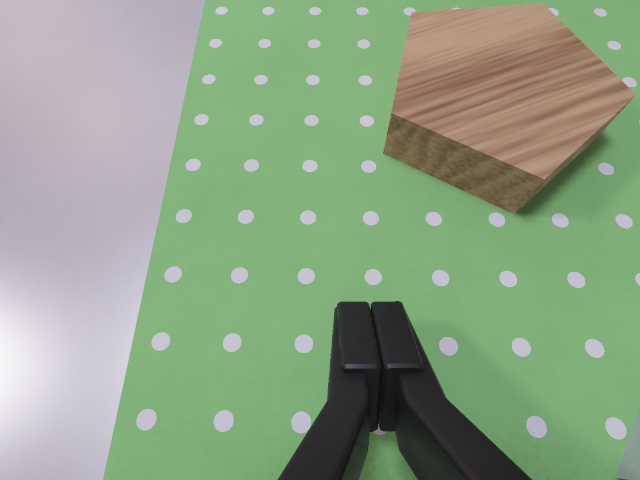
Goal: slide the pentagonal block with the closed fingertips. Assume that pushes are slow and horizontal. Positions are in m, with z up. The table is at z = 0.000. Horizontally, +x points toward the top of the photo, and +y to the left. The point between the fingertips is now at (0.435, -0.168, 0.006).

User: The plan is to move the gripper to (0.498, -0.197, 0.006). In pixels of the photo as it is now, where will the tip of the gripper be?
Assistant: (460, 109)

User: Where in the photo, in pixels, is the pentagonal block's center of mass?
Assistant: (492, 97)

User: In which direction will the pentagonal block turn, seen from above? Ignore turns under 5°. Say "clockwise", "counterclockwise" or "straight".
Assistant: clockwise

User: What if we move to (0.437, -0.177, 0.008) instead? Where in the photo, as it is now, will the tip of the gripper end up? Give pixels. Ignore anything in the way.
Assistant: (410, 318)
